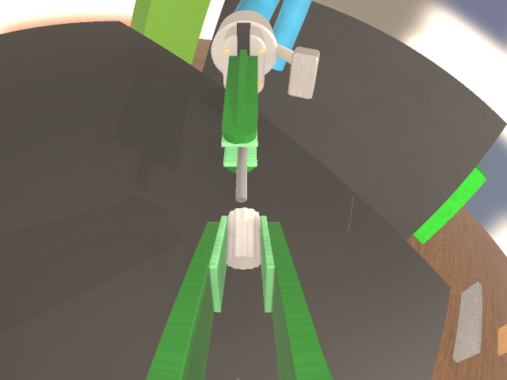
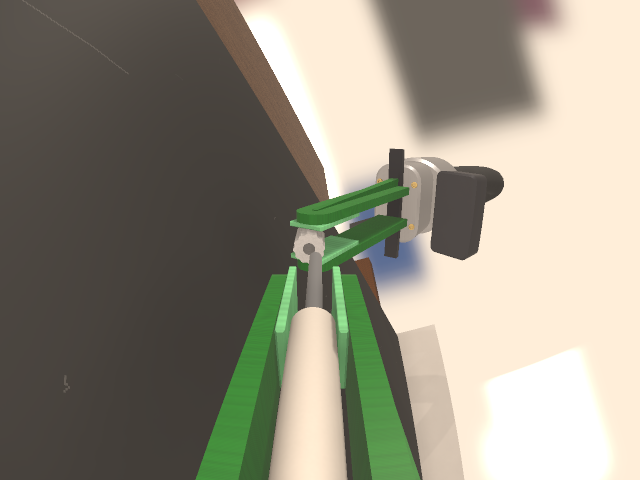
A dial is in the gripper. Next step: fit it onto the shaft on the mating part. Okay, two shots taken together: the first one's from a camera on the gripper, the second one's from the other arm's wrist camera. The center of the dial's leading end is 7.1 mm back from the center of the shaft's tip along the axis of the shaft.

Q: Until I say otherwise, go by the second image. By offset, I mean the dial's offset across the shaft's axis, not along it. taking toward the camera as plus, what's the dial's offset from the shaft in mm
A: +1 mm
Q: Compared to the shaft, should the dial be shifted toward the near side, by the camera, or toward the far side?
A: Toward the far side, 1 mm.
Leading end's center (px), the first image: [244, 216]
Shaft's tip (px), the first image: [241, 199]
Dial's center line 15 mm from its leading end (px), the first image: [243, 246]
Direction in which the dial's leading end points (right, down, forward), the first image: [-0.01, -0.77, 0.63]
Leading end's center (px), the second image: [309, 249]
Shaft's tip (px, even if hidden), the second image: [315, 257]
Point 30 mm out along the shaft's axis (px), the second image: [316, 236]
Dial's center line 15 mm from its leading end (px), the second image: [310, 239]
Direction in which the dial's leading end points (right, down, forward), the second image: [0.00, 0.30, -0.95]
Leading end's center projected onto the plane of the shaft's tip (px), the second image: [308, 254]
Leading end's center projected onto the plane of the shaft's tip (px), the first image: [244, 204]
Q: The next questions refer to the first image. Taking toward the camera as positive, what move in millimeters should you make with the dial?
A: 3 mm
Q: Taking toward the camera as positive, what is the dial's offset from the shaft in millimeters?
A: -3 mm
